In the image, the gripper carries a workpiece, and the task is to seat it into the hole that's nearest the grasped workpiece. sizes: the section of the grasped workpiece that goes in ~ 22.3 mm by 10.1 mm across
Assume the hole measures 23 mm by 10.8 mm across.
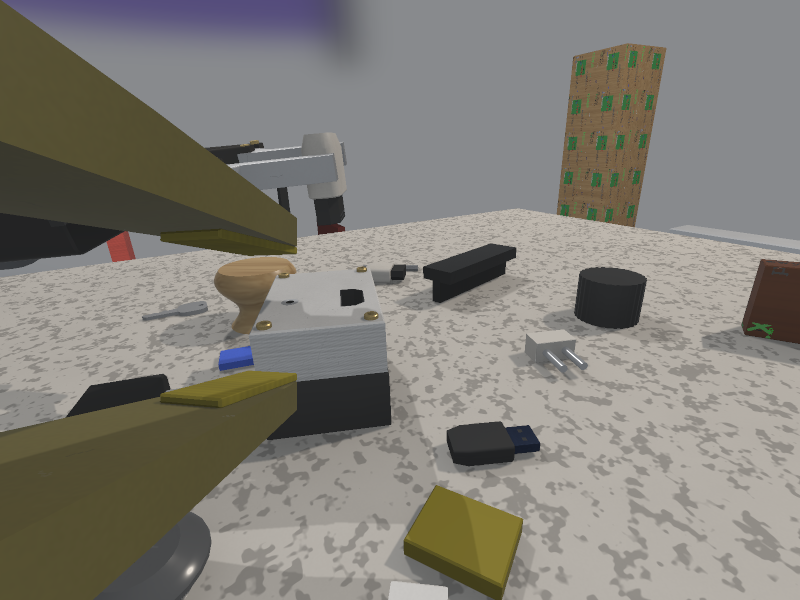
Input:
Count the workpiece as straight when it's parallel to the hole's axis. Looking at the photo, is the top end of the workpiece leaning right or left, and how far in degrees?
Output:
Left, 2.9°

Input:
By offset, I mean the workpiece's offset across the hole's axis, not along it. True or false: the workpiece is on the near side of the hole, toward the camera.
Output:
False

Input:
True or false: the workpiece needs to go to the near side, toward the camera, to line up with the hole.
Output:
True

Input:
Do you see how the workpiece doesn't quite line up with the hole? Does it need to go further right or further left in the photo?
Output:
It needs to go further right.

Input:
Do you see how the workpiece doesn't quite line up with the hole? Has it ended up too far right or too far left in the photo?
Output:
It's ended up too far left.
